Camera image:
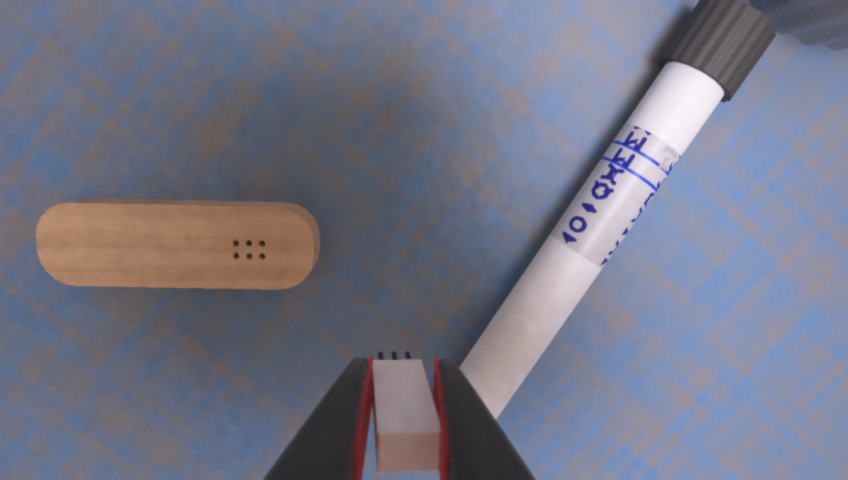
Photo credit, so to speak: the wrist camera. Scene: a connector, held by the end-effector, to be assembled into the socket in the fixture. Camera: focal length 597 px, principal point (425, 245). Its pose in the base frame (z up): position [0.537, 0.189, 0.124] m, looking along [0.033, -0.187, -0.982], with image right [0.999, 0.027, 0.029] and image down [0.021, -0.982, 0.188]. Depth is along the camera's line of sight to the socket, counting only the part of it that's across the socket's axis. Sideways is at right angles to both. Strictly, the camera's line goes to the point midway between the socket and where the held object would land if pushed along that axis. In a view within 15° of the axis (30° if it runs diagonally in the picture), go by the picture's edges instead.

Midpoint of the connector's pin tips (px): (393, 360)
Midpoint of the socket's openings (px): (248, 250)
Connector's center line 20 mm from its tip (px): (401, 407)
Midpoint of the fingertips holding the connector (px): (403, 379)
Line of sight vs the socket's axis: 19 deg
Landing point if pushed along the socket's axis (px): (394, 343)
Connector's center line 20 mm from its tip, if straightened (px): (390, 408)

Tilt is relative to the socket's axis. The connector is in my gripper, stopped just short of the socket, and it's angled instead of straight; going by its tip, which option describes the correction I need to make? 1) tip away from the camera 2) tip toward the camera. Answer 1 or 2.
2

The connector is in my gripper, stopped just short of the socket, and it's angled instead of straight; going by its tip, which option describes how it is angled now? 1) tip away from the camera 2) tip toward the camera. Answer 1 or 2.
1

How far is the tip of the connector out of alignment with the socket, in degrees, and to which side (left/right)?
4 degrees, left

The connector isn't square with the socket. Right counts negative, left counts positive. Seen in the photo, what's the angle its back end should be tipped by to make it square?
4°

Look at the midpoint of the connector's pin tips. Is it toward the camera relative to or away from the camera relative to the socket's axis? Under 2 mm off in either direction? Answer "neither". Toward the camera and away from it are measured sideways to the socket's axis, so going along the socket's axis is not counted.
Away

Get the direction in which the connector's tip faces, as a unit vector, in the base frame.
[-0.09, 0.00, -1.00]

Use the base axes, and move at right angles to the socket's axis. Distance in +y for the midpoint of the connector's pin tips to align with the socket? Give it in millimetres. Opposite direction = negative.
18.8

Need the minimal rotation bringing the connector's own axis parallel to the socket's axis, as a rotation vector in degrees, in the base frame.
[0, -5, 0]

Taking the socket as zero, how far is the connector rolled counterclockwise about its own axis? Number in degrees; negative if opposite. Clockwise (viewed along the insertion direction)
0
